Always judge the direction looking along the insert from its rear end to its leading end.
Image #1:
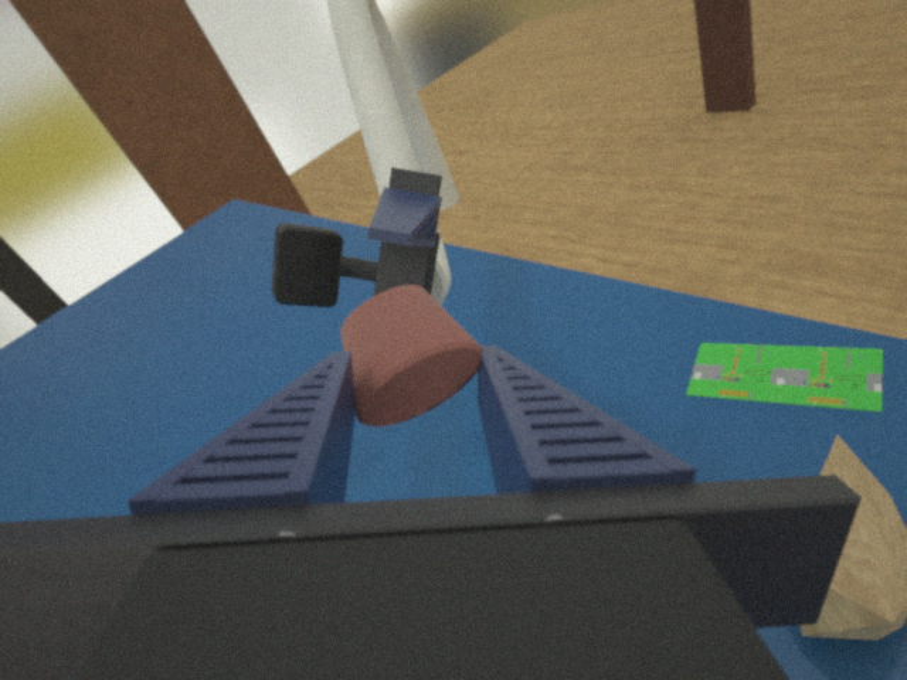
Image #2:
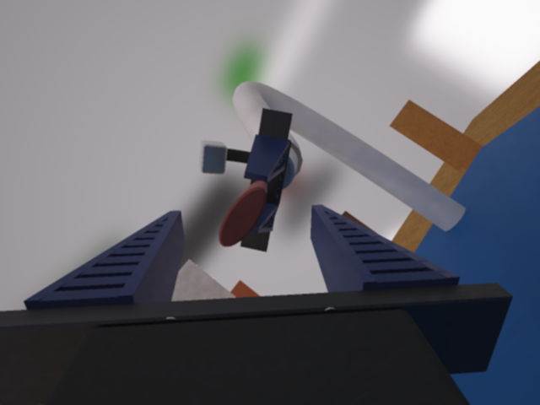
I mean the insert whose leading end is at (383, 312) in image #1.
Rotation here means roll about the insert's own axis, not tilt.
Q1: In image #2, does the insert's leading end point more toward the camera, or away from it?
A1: Toward
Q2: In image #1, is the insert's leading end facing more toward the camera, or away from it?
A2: Away
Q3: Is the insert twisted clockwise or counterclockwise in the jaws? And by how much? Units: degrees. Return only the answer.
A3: Counterclockwise, 25°
